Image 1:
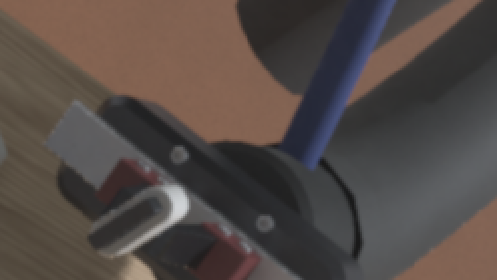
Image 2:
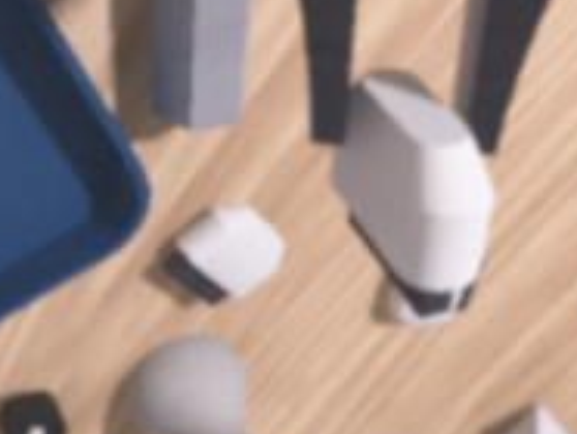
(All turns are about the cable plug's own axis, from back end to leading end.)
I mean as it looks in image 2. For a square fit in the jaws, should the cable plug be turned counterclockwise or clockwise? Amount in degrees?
clockwise, 21.8°
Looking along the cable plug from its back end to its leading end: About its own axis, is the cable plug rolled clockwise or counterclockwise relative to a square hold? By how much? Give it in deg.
counterclockwise, 21.8°
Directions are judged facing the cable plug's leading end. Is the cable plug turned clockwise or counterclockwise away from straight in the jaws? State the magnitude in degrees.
clockwise, 21.8°
